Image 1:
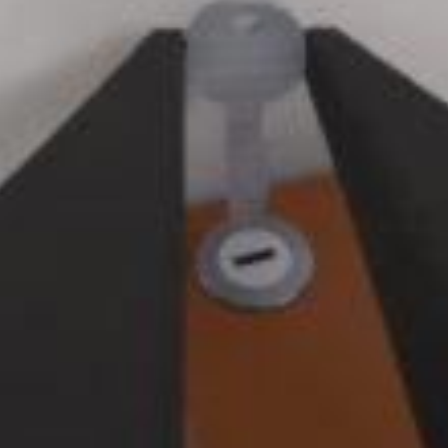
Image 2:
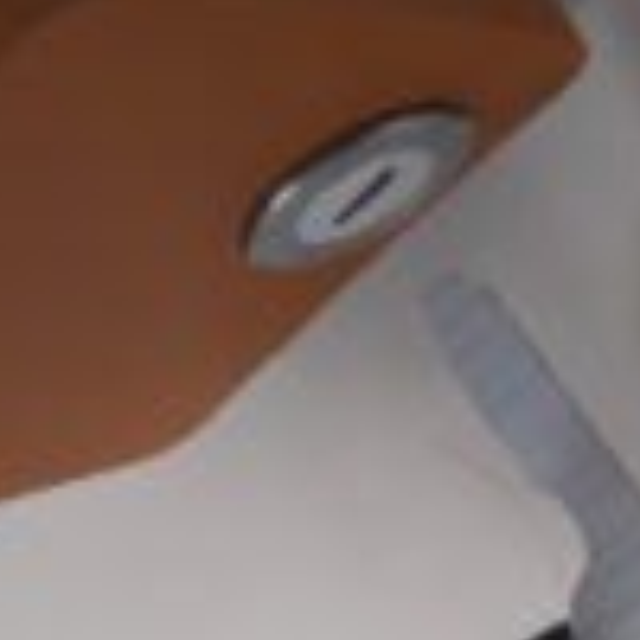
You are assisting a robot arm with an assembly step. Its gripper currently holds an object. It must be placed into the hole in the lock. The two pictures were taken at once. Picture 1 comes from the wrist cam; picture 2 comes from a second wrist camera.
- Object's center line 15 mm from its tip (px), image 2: [530, 420]
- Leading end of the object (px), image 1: [251, 226]
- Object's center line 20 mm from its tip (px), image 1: [248, 139]

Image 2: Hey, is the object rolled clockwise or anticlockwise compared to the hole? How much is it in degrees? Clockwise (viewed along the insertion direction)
Unclear from this view: probably between 37 deg clockwise and 8 deg clockwise. I'd look again from closer, or from another side.
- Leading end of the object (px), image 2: [428, 285]
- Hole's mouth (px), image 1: [254, 257]
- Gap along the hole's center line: 10.6 mm
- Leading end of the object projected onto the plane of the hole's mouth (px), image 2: [370, 189]

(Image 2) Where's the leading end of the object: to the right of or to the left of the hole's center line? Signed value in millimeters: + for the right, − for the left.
0.8
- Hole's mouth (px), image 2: [364, 196]
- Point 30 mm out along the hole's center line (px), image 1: [261, 155]

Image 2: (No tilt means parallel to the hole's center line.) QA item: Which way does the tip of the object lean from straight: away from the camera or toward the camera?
The tip leans 10° toward the camera.
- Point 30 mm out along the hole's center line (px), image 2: [534, 475]
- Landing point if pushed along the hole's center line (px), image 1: [249, 259]

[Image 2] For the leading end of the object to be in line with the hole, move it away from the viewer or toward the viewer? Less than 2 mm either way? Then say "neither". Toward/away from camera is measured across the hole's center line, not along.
neither

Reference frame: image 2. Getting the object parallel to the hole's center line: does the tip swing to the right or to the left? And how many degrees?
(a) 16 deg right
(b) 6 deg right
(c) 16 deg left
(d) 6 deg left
b

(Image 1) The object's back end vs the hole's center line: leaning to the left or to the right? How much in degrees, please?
Left, 4 deg
